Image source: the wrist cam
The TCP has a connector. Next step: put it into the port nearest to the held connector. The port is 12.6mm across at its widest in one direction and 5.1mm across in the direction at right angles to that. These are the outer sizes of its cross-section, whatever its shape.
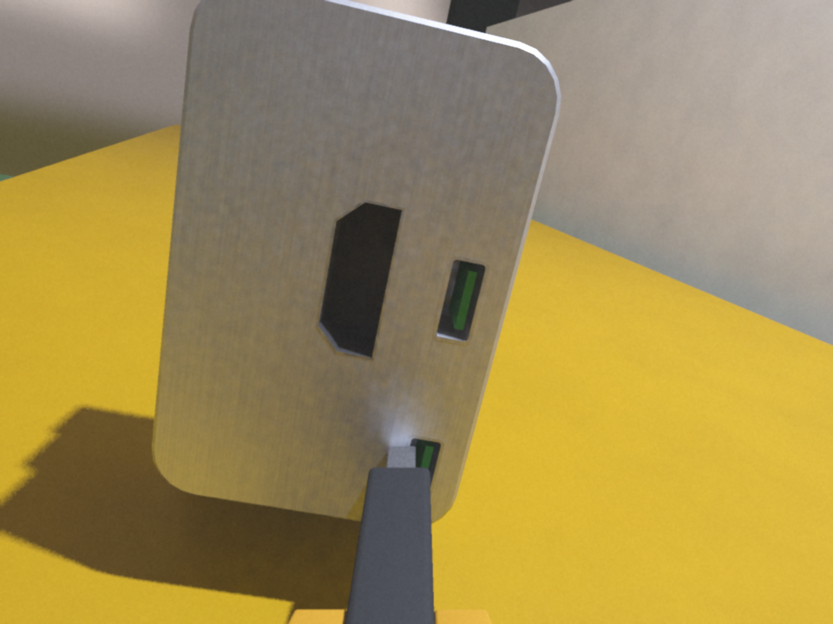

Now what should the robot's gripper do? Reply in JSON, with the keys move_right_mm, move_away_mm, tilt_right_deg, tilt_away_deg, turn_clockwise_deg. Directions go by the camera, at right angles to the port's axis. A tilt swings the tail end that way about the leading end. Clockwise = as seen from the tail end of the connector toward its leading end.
{"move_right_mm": 2.8, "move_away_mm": -0.6, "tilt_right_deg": 2, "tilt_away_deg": 1, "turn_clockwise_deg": 12}
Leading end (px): (402, 477)
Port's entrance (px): (418, 472)
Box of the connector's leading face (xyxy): [388, 445, 415, 507]
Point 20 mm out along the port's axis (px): (423, 554)
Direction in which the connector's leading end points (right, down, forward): [0.00, -0.28, 0.96]
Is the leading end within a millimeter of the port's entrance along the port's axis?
Yes
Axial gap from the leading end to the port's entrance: 0.3 mm
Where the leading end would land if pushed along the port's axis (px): (402, 476)
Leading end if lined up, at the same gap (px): (418, 473)
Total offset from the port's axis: 2.9 mm
